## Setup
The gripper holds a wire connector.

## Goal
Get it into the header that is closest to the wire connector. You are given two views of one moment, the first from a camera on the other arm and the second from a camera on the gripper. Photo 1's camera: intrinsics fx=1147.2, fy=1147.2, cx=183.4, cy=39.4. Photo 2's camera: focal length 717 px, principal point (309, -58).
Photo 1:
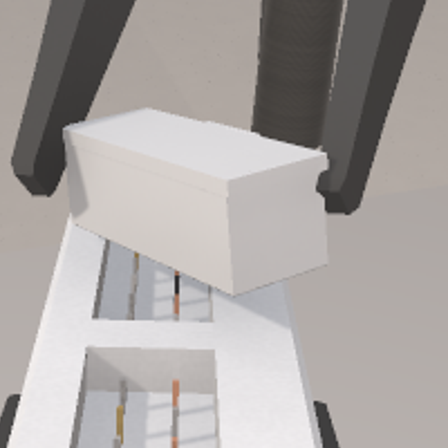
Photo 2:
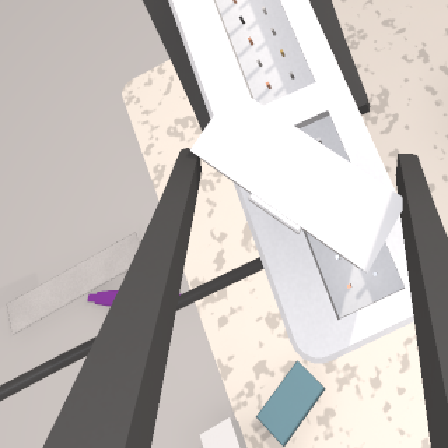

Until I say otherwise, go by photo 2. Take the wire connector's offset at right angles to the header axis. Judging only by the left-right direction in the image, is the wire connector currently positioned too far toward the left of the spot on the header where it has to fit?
Yes
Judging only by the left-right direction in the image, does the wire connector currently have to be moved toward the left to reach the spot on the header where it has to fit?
No
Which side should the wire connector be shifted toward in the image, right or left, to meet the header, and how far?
Right, 7 mm
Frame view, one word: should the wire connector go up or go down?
down
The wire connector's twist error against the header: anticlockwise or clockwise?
The twist error is anticlockwise.
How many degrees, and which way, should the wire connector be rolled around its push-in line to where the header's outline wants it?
34° clockwise.
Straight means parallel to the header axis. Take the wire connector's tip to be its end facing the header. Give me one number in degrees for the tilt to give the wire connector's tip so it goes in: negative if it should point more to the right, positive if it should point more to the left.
-7°
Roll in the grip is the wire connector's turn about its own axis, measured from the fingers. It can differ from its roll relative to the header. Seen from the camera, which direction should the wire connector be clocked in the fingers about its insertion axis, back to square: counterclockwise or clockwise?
counterclockwise
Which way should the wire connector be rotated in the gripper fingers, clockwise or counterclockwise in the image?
Counterclockwise
